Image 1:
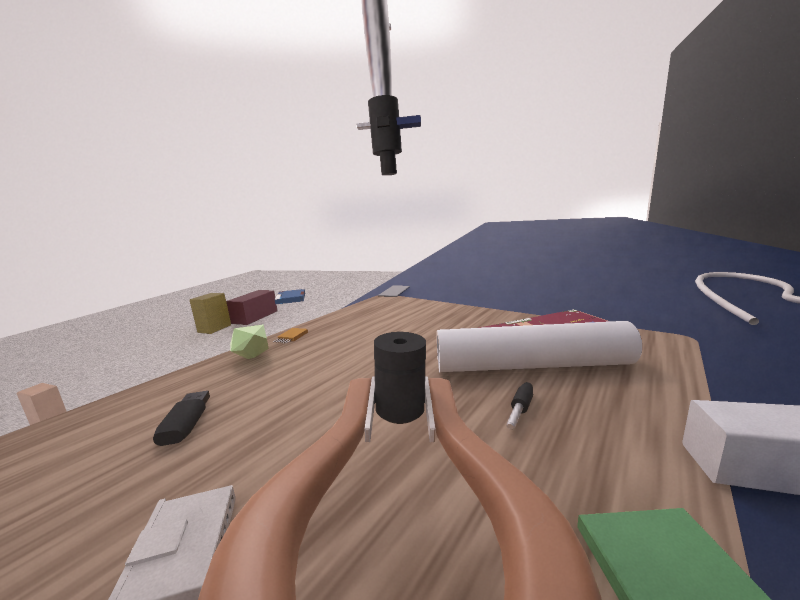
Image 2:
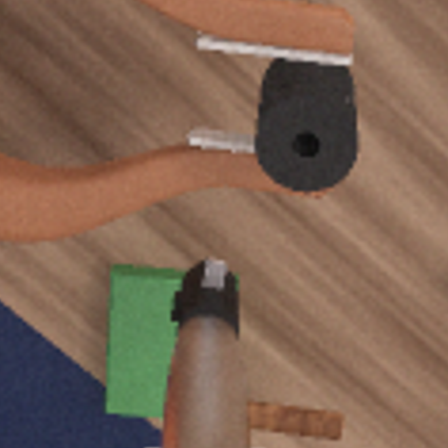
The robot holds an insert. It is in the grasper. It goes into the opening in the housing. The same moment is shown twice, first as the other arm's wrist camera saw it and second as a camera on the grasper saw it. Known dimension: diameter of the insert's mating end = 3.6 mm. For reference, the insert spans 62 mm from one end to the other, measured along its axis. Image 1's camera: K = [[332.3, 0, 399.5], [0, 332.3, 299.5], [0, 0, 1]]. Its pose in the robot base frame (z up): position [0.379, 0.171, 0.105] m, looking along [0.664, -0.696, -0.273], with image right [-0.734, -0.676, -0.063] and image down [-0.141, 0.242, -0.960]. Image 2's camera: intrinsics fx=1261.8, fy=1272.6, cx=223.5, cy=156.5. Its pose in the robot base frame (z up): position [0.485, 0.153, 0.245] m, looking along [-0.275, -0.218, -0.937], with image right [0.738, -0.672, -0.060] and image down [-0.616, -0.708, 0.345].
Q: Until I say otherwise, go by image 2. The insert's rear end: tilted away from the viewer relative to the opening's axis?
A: No

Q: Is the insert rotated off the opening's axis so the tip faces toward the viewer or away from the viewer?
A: Away

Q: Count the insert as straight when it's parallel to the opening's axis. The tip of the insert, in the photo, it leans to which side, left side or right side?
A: left

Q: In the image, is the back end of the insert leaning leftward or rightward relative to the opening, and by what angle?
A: Rightward, 4°

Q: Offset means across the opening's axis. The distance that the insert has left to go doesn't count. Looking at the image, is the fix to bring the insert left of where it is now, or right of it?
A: The fix is to bring it right.

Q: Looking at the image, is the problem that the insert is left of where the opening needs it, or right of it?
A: It's left of it.

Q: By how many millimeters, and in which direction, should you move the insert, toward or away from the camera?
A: 3 mm away from the camera

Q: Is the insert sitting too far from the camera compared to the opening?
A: No
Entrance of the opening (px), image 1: [399, 341]
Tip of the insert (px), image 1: [389, 174]
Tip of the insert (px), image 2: [209, 272]
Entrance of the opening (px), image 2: [306, 145]
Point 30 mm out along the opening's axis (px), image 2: [304, 238]
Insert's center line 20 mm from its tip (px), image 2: [207, 354]
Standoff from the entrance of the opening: 46 mm
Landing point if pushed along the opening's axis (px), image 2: [233, 122]
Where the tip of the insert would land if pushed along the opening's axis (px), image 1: [390, 358]
